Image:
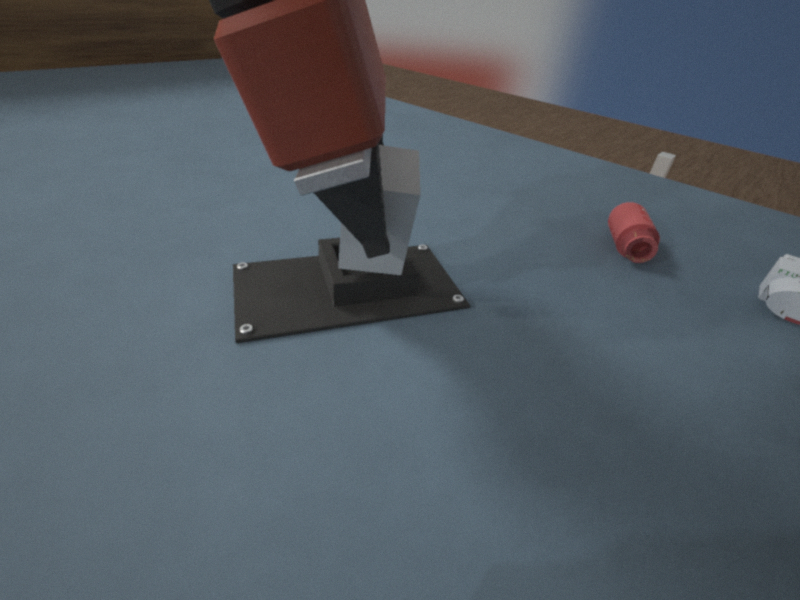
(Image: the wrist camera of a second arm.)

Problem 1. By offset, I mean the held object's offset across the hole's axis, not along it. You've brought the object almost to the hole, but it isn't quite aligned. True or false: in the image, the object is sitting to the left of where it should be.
False
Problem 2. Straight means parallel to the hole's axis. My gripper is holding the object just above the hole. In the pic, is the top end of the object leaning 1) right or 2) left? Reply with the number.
1
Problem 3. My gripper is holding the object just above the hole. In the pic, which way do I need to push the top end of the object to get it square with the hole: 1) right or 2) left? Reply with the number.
2
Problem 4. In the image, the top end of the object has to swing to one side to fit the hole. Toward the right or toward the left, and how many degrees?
Toward the left, 4.1°
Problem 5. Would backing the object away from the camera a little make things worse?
No
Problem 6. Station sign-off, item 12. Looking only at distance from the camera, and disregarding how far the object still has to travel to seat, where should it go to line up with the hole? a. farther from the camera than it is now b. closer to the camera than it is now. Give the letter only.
a
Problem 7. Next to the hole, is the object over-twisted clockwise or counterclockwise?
clockwise
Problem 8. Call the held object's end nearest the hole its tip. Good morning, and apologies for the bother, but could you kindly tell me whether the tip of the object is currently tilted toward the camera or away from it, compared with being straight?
Away
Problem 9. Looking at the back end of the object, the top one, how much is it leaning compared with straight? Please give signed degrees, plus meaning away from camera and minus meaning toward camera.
-15.3°
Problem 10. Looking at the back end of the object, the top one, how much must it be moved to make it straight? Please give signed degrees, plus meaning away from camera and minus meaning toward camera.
+15.3°
